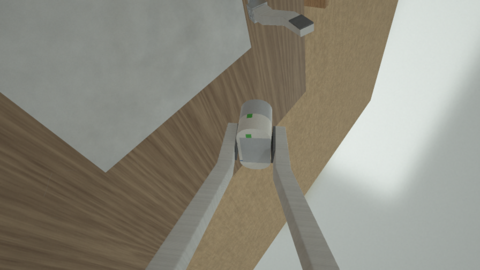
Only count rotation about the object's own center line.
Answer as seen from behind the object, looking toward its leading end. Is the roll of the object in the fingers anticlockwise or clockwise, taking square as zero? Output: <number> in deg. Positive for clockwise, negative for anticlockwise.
-5
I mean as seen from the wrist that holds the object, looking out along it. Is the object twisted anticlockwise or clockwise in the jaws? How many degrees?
5 deg anticlockwise
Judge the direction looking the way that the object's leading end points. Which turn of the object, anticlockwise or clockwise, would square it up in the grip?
Clockwise
